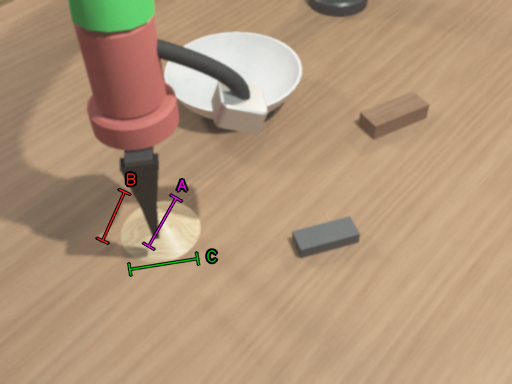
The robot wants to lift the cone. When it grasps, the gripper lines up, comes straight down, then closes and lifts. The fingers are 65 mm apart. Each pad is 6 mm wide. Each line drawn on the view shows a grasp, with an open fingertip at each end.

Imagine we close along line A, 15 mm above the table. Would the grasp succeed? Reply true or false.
false
